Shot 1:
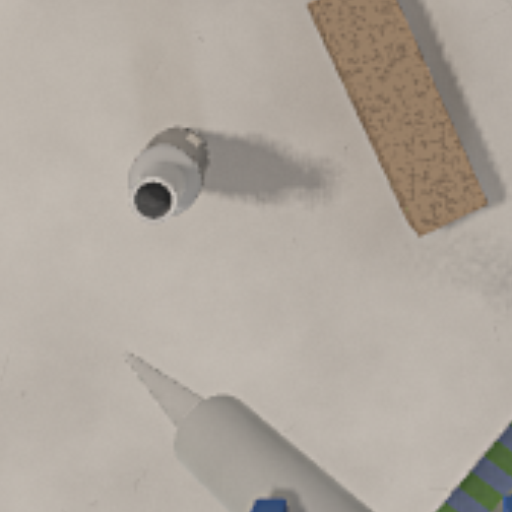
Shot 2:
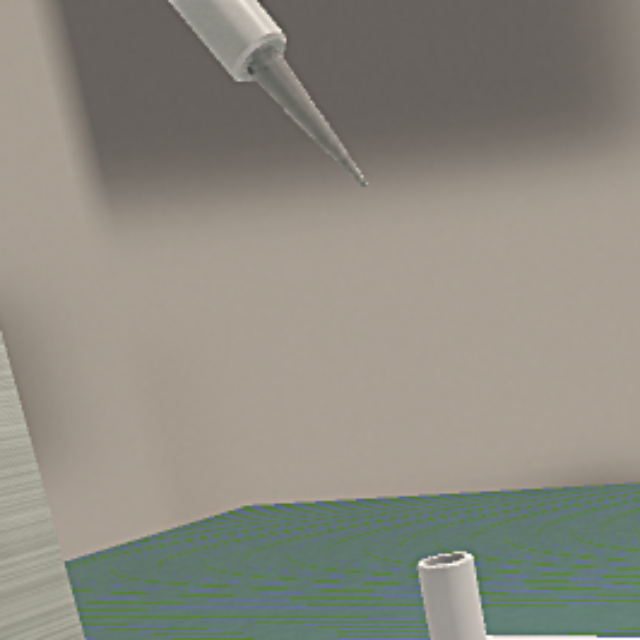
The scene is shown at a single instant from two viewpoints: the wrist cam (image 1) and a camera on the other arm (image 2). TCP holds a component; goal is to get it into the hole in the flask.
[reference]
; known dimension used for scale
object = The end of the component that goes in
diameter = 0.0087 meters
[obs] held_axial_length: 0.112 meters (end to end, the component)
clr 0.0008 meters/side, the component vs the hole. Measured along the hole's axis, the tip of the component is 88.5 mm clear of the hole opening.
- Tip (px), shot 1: x=127, y=355
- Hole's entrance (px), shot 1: x=153, y=200
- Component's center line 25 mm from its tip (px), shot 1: x=184, y=407
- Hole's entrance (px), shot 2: x=444, y=559
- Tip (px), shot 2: x=364, y=185
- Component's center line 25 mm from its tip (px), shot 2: x=292, y=97
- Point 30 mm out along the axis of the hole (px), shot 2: x=422, y=435
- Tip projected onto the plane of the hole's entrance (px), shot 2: x=430, y=546
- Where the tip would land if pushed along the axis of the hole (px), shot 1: x=161, y=266
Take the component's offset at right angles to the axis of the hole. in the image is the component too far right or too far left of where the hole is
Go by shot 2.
too far left
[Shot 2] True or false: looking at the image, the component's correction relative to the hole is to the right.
True
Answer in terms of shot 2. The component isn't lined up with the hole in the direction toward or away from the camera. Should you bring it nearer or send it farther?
Nearer
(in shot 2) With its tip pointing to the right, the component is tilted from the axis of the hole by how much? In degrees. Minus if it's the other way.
31
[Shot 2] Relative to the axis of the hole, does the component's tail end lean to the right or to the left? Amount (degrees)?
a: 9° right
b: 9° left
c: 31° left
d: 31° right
c
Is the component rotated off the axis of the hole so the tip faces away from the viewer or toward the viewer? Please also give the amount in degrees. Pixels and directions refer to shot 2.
Toward, 9°
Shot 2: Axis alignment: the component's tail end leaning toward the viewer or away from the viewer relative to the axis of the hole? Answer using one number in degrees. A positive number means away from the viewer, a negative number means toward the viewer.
9
